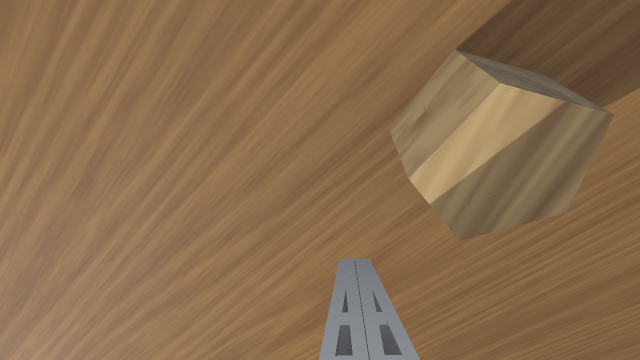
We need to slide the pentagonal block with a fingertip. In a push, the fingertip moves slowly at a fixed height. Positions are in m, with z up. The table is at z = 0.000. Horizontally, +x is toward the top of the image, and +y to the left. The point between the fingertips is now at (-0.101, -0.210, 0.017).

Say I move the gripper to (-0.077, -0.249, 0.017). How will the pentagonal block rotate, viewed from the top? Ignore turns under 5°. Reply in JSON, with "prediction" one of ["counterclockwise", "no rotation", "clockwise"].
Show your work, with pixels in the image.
The push goes from (353, 275) to (525, 207).
In the image, it goes mostly right.
The center of mass is at (483, 145). Projected to the push's height, it's at (494, 158).
The push's line passes below the center of mass.
Pushing right, below the center of mass, turns it counterclockwise.
Answer: {"prediction": "counterclockwise"}
